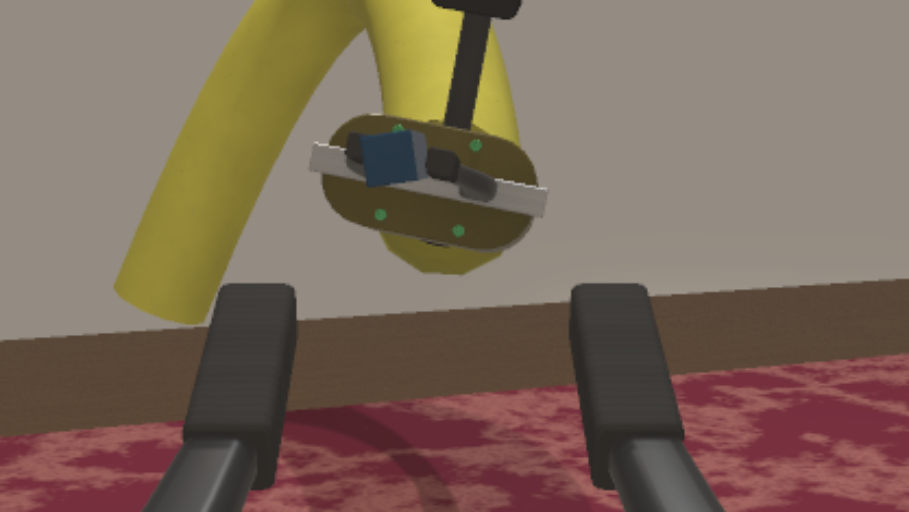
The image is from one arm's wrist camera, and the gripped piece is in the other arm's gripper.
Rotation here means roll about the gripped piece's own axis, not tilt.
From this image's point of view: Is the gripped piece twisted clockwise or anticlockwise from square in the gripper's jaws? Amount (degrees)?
19 degrees anticlockwise
